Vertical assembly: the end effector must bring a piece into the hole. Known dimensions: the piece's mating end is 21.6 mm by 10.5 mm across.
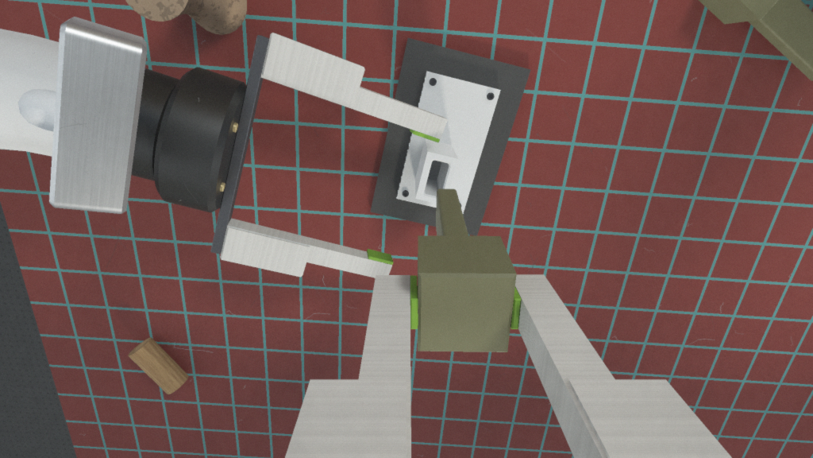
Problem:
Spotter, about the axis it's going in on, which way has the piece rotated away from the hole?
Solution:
Counterclockwise

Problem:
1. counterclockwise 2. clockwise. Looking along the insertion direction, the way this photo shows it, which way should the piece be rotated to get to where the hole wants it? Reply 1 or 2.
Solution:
2

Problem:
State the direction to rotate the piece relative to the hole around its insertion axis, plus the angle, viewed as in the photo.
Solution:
clockwise, 14°

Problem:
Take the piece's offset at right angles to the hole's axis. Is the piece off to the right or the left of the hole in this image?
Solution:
The right

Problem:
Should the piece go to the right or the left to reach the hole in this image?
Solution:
The left

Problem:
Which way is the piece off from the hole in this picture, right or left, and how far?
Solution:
Right, 1.6 mm

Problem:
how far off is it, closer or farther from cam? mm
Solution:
farther, 6.4 mm

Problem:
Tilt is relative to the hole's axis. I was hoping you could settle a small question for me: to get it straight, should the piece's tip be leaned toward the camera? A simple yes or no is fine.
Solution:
No

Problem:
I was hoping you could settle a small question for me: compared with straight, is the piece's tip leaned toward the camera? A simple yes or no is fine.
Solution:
Yes
